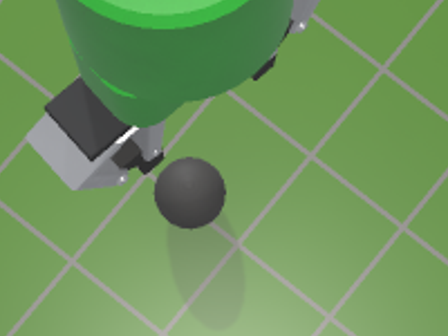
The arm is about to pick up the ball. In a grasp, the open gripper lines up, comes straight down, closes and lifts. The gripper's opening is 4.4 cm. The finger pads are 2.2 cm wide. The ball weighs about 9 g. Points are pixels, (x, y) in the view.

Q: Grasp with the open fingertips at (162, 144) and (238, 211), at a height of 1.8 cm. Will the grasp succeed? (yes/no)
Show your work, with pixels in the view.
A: Way in: clear.
The fingers overlap it by 1.3 cm from their tips.
Width at the pads: 2.9 cm
Once gripped, the pads press on it about 10° from head-on.
Weight: about 9 g
Center of mass: (189, 193), 0.6 cm horizontally from the middle of where it's gripped
The pads can hold that.
Answer: yes
